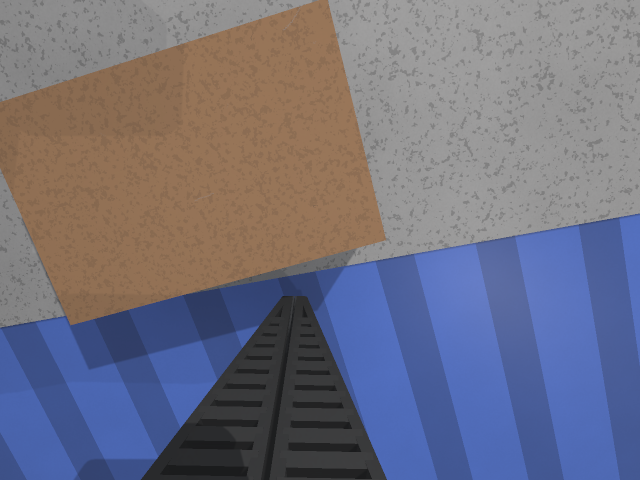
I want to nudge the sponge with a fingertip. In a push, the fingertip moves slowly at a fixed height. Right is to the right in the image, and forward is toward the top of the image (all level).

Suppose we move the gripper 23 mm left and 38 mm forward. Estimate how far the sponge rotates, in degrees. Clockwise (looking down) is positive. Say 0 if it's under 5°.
0

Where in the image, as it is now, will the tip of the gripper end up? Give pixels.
[233, 215]

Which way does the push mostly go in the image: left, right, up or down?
up
